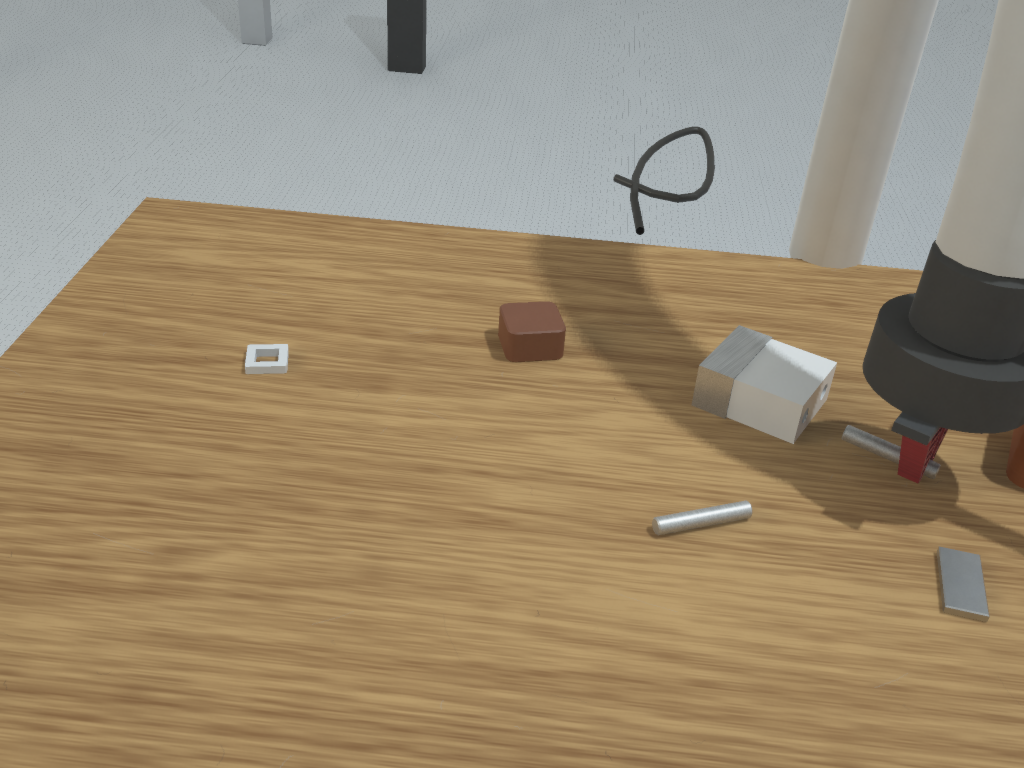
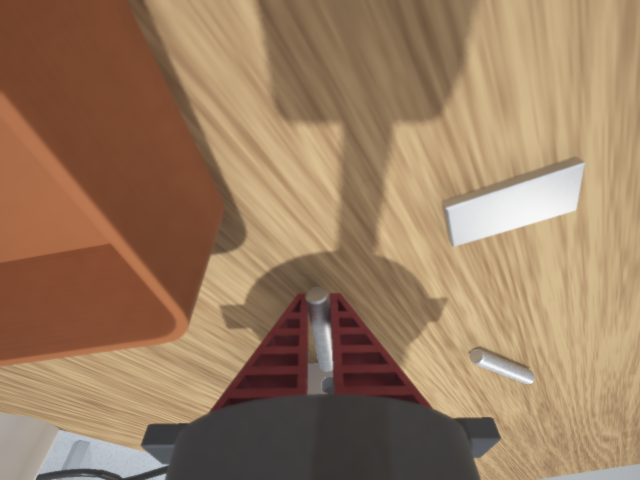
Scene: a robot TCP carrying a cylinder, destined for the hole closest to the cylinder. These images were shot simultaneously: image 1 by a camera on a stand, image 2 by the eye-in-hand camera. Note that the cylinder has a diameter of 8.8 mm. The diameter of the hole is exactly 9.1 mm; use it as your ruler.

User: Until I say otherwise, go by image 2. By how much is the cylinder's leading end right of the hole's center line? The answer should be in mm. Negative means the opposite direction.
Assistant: -0.3
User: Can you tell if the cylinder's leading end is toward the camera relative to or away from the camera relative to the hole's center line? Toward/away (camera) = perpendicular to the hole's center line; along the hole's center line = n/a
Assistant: away
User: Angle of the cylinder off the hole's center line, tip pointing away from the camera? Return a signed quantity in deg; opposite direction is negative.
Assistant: -4
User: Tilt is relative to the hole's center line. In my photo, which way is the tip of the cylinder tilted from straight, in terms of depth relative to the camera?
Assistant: Toward the camera
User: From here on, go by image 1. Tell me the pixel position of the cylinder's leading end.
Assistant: (844, 431)
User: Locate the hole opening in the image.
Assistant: (805, 415)
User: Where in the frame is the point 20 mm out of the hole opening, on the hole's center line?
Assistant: (841, 429)
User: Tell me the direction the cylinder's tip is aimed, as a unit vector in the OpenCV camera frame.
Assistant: [-0.84, -0.40, 0.36]
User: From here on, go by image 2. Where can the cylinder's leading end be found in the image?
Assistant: (327, 363)
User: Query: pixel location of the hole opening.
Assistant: (330, 384)
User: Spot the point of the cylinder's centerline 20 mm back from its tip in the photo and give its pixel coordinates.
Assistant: (323, 339)
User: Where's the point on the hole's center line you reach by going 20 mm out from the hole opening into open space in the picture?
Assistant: (328, 367)
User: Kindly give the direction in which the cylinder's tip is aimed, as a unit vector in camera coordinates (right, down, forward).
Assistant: [0.10, 0.78, 0.61]
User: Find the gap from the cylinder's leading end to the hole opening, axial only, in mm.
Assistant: 21.8 mm
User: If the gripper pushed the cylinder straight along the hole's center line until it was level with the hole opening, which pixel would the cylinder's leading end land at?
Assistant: (329, 383)
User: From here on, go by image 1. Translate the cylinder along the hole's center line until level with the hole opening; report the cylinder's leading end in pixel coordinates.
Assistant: (805, 416)
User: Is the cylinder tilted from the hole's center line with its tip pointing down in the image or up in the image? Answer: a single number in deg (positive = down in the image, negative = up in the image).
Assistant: -2
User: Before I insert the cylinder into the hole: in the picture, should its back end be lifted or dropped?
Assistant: Lifted
